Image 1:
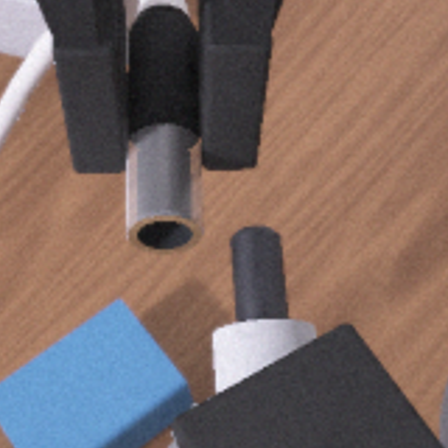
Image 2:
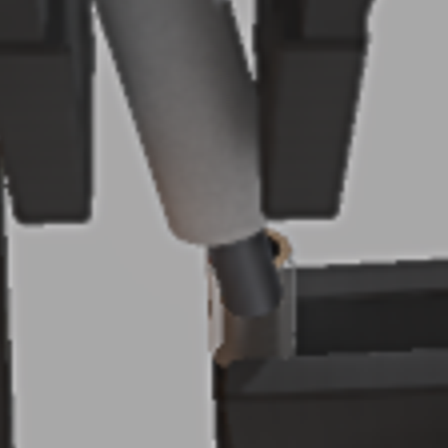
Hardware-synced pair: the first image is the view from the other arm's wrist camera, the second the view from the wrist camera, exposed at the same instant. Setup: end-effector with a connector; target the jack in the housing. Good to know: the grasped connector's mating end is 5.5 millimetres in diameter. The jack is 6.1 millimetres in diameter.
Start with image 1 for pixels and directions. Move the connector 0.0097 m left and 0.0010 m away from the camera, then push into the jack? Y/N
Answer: No. Swing the connector's rear end 12° toward the camera, pivoting on its leading end. Then make that move, and push it straight in.
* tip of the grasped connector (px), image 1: [254, 231]
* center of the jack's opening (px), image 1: [164, 235]
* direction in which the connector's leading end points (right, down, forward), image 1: [-0.05, -0.91, 0.42]
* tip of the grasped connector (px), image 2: [256, 305]
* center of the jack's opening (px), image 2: [249, 249]
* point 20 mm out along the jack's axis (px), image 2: [244, 66]
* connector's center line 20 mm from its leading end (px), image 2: [200, 122]
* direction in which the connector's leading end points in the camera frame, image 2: [0.25, 0.80, 0.54]
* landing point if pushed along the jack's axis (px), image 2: [256, 309]
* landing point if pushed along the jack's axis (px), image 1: [254, 227]
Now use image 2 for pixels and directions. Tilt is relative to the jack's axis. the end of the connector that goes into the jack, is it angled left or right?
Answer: right
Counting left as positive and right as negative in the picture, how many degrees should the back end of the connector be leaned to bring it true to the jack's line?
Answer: -12°
